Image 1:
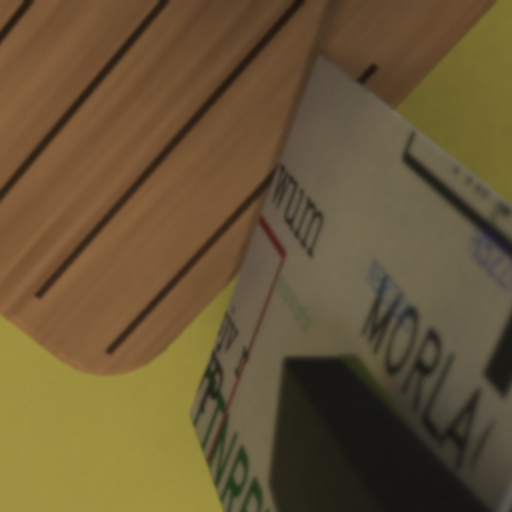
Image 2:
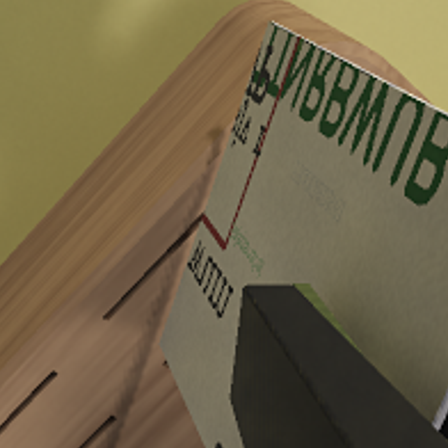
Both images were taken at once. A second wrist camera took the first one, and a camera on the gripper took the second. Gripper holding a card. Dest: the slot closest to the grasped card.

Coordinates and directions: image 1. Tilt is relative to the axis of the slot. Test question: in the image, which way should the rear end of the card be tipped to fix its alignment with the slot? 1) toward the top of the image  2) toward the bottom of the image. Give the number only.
1
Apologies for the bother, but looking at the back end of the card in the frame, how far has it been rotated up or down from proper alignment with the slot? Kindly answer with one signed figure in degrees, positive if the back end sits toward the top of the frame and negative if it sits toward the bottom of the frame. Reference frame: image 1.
-2°
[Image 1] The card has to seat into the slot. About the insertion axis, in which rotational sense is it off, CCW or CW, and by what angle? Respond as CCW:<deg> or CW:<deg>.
CCW:26
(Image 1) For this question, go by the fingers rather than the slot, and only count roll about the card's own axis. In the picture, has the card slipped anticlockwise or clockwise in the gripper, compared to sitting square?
clockwise
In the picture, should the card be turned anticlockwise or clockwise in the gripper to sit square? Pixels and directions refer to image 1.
anticlockwise
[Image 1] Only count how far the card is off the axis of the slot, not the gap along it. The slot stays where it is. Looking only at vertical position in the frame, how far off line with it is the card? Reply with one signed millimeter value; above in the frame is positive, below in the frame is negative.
-3.1 mm
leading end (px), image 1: [252, 246]
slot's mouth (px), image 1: [235, 216]
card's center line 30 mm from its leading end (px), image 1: [302, 328]
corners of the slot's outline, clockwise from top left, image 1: [367, 68], [373, 74], [115, 350], [109, 345]
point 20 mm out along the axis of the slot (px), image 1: [266, 260]
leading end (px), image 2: [213, 192]
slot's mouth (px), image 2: [217, 202]
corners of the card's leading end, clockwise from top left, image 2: [265, 30], [271, 31], [166, 337], [161, 335]
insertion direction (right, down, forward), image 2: [0.00, -0.43, 0.90]
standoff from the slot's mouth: 4.3 mm
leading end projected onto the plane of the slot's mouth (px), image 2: [207, 184]
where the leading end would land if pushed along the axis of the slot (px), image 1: [246, 237]
